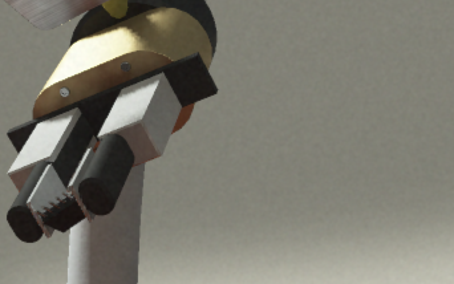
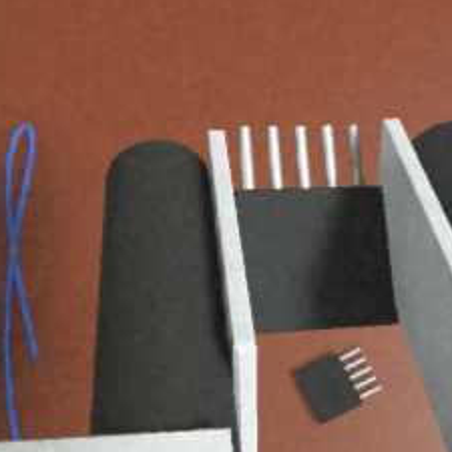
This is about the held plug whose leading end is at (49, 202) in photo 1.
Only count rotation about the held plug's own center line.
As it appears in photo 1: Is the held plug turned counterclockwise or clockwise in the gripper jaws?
Counterclockwise
